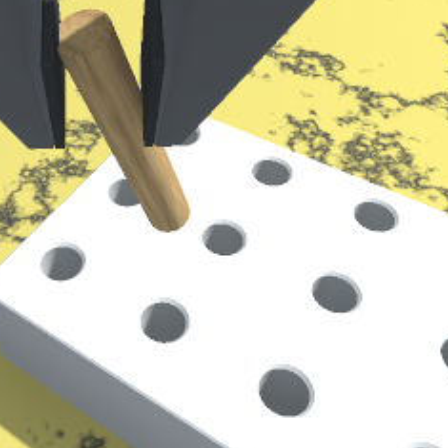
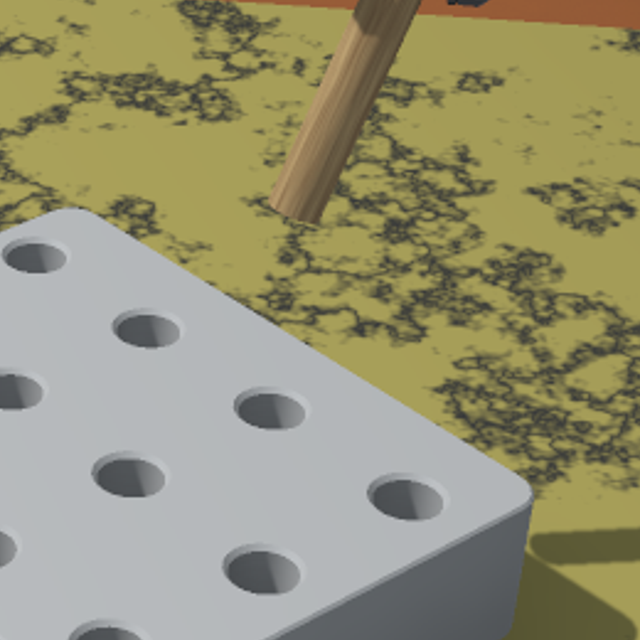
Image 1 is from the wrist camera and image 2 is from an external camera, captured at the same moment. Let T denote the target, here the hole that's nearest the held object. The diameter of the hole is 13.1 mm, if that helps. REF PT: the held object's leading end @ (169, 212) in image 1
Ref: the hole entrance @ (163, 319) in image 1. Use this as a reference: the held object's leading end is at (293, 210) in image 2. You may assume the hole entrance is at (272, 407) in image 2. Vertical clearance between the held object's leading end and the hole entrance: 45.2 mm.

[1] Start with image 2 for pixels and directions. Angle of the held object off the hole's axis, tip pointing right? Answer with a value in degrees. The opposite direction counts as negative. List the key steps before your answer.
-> Tip at (293, 210)
30 mm back along its center line: (359, 66)
If it were straight, that would be at (307, 68)
The difference has a component of 52.1 px right
At about 5.62 px/mm, that's 52.1 / 5.62 = 9.3 mm
Its top leans asin(9.3 / 30) = 18° that way, so its tip points left
Final answer: -18
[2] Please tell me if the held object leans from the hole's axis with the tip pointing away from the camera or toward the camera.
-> toward
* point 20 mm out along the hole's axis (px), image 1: (165, 275)
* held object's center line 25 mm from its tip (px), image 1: (143, 159)
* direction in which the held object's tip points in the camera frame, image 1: [0.29, 0.58, 0.77]
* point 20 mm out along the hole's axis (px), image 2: (280, 323)
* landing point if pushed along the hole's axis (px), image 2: (274, 406)
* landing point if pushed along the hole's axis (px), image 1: (162, 322)
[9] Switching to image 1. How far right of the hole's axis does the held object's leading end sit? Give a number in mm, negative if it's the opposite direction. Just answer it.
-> -0.2
